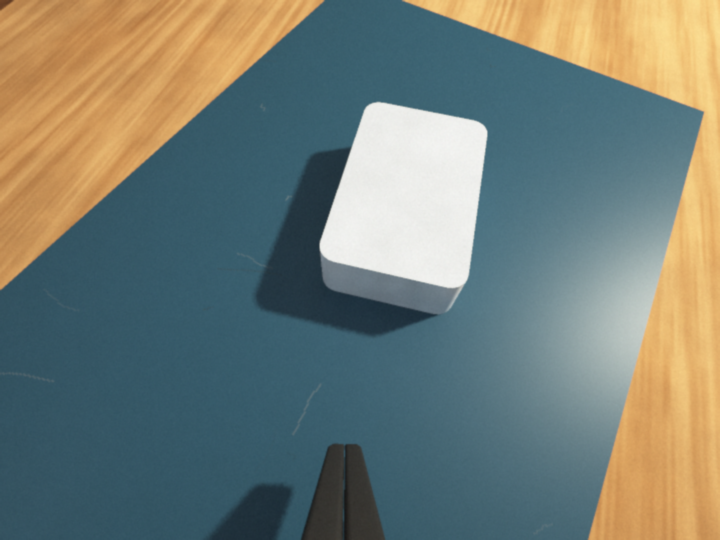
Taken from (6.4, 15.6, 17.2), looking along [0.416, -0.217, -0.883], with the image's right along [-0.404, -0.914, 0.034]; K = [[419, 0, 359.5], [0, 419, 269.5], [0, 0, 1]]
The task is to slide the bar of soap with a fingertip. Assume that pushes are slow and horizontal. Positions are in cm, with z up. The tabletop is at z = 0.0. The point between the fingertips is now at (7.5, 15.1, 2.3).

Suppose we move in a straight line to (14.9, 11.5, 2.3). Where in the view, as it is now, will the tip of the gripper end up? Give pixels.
(355, 238)

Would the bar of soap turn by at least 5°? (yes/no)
yes

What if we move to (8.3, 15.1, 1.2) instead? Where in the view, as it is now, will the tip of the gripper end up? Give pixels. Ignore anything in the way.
(336, 430)
